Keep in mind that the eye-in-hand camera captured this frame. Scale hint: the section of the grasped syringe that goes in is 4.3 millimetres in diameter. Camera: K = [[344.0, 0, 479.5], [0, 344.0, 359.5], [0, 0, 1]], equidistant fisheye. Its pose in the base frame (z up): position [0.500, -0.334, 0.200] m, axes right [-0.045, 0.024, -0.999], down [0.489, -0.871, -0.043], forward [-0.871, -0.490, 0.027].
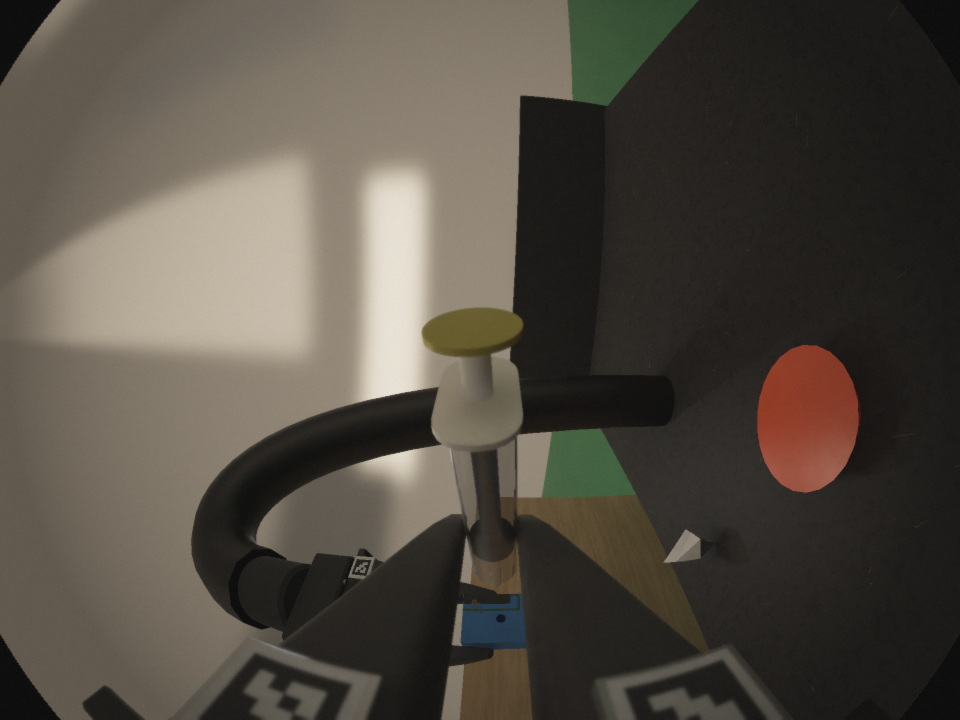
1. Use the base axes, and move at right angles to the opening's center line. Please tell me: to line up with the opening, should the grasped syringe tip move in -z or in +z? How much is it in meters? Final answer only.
0.000 m
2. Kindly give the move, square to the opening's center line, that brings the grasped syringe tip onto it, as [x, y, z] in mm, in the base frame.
[-1.6, 0.0, -0.2]
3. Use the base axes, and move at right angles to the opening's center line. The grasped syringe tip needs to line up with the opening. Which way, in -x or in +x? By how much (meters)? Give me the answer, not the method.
0.002 m -x
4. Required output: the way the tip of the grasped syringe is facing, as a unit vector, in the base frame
[0.00, -1.00, -0.10]
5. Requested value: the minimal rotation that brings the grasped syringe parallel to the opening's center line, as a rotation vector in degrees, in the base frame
[0, 0, 0]
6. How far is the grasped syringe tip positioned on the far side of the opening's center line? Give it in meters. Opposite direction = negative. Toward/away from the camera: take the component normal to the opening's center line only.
-0.002
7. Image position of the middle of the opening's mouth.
(500, 618)
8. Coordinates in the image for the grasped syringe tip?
(496, 583)
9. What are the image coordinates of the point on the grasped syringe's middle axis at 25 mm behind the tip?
(493, 555)
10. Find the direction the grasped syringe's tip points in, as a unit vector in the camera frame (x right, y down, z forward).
[0.07, 0.87, 0.48]
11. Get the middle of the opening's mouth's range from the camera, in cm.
19.5 cm
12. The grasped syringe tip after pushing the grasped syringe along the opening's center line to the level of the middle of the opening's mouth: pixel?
(500, 621)
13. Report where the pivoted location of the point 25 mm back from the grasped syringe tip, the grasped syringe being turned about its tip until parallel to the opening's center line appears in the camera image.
(493, 555)
